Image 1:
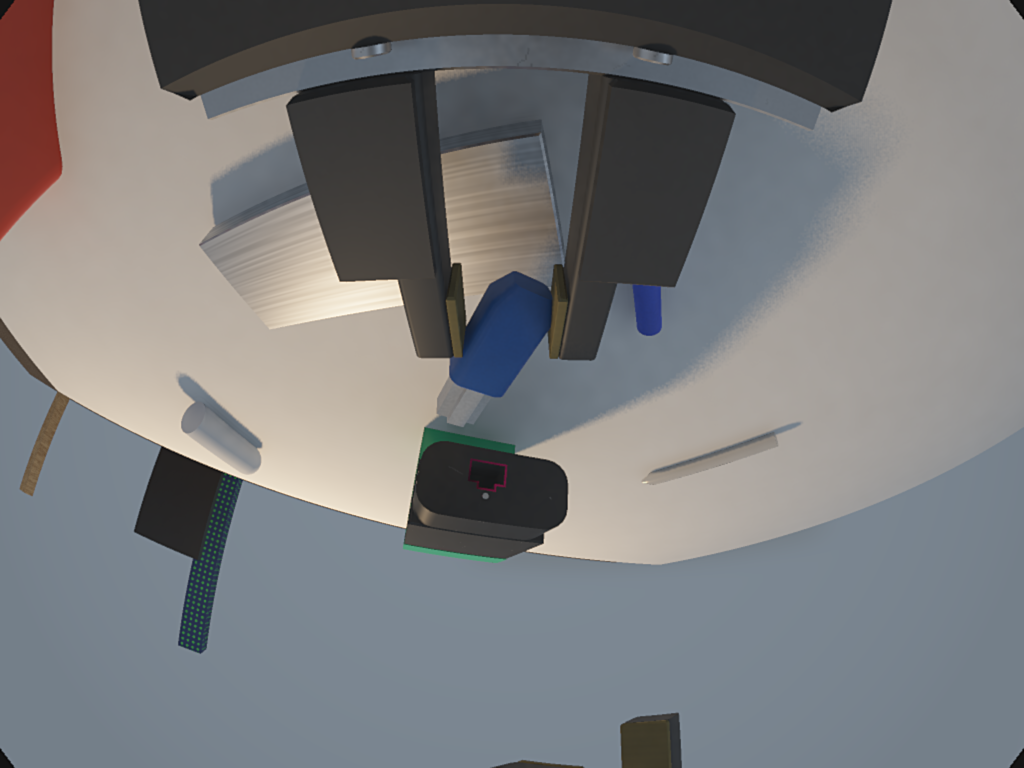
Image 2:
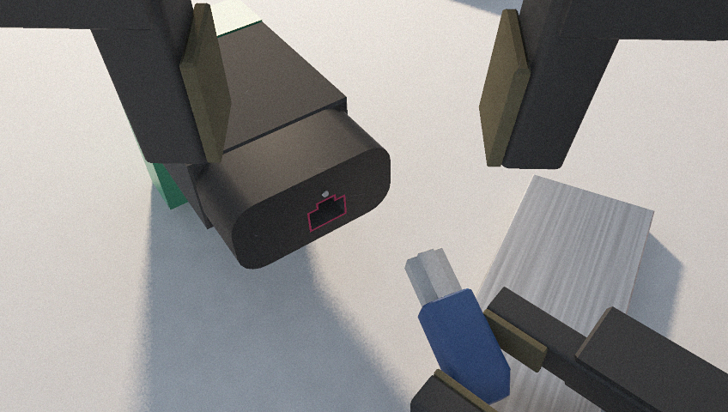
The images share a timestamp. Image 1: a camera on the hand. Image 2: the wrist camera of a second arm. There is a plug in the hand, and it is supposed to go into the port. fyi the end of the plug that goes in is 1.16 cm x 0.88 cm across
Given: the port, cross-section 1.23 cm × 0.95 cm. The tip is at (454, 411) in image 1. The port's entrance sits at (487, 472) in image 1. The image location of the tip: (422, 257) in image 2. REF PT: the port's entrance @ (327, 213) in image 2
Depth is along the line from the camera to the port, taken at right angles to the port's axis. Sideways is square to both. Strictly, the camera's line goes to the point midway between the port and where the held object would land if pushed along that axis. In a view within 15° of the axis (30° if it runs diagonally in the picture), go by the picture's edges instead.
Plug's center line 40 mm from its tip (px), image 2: (481, 383)
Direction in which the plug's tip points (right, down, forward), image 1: [-0.47, 0.68, 0.56]
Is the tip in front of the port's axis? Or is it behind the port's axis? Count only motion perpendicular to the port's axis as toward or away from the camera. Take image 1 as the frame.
Behind
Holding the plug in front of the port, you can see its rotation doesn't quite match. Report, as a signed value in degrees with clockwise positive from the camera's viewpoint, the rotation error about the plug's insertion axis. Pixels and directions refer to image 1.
-4 degrees
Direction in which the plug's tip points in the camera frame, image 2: [-0.37, -0.84, 0.40]
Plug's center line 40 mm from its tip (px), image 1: (520, 304)
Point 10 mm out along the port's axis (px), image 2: (345, 233)
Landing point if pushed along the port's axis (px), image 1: (443, 444)
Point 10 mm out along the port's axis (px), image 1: (494, 463)
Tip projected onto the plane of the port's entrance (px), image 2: (373, 206)
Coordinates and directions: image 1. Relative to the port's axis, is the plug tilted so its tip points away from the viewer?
No
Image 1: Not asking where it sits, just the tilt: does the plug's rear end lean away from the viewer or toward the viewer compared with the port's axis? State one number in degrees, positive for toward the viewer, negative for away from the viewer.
-20
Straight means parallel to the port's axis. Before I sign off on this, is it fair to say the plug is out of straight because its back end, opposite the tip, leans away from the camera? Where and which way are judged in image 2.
Yes
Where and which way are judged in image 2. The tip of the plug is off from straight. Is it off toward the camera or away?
toward
